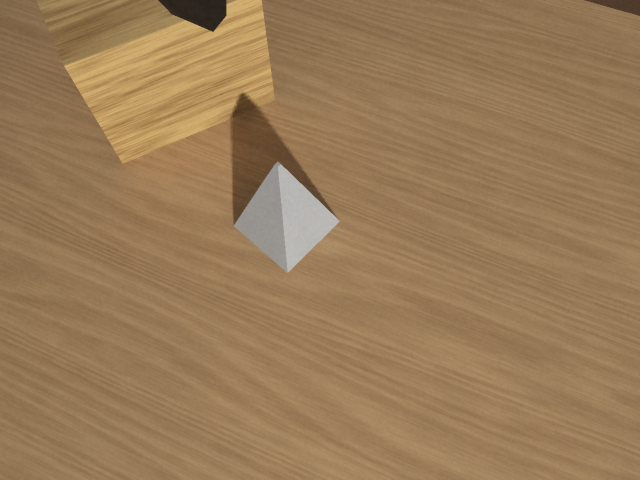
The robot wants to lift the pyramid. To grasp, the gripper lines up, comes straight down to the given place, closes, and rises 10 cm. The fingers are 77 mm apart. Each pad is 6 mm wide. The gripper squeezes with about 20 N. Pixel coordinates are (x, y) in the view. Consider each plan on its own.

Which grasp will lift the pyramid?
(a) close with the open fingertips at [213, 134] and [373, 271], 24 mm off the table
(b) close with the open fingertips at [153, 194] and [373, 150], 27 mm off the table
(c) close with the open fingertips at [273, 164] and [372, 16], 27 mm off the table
(a)

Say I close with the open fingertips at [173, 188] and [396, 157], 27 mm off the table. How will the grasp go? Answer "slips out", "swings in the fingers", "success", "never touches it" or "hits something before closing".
slips out

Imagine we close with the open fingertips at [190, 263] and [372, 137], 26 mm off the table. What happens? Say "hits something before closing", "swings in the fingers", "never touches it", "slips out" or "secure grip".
secure grip

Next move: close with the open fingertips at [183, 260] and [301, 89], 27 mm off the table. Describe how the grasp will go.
The fingers miss it, and close on air.

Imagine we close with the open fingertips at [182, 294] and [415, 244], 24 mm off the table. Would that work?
No.

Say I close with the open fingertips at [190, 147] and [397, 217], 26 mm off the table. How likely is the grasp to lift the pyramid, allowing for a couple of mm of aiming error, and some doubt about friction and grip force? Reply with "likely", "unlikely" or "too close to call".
too close to call
